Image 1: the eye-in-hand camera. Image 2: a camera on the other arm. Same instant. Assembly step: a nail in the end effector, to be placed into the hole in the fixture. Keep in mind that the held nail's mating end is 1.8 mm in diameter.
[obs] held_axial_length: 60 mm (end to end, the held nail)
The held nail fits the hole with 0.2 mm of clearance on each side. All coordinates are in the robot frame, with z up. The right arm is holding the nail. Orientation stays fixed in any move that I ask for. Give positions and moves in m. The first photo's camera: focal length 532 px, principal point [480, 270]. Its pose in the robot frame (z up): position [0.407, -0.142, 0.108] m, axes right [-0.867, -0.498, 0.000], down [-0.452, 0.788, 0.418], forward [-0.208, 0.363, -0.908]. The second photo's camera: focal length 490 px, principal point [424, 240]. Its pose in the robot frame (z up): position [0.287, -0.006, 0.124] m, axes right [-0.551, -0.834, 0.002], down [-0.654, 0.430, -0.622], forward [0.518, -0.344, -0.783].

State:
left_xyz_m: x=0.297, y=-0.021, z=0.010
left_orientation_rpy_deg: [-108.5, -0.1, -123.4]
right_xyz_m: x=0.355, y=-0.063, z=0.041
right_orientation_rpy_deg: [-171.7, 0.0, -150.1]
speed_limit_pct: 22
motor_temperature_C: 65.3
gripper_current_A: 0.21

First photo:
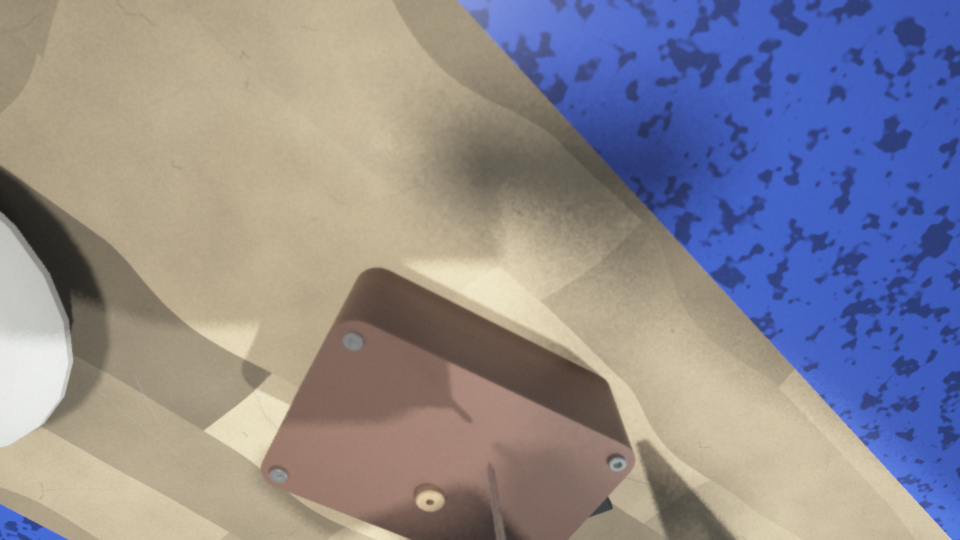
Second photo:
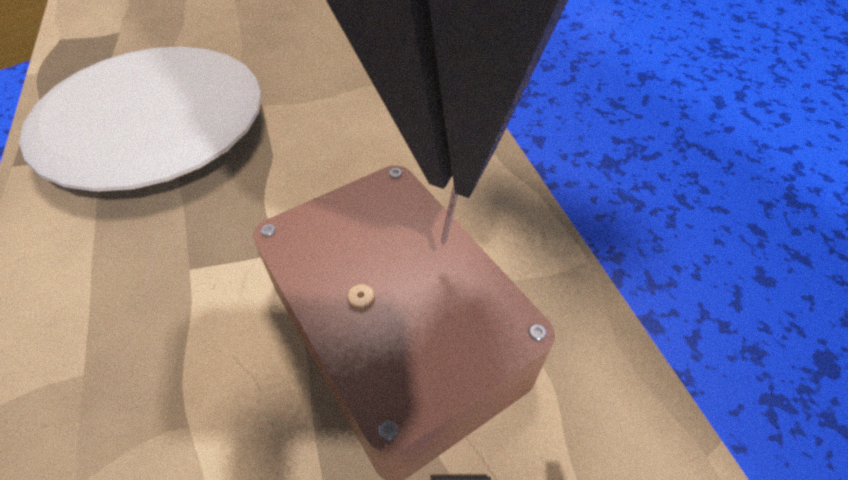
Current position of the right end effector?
x=0.355, y=-0.063, z=0.041
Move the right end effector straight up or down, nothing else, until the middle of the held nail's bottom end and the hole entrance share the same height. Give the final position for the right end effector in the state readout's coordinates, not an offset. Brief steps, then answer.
Now at x=0.355, y=-0.063, z=0.041
Move by x=0.000, y=0.000, z=-0.008
x: 0.355 + 0.000 = 0.355
y: -0.063 + 0.000 = -0.063
z: 0.041 - 0.008 = 0.033
Answer: x=0.355, y=-0.063, z=0.033
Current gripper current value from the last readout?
0.21 A
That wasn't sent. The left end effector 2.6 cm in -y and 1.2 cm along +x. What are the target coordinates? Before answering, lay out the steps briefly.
Now at x=0.297, y=-0.021, z=0.010
Move by x=0.012, y=-0.026, z=0.000
x: 0.297 + 0.012 = 0.309
y: -0.021 - 0.026 = -0.047
z: 0.010 + 0.000 = 0.010
Answer: x=0.309, y=-0.047, z=0.010
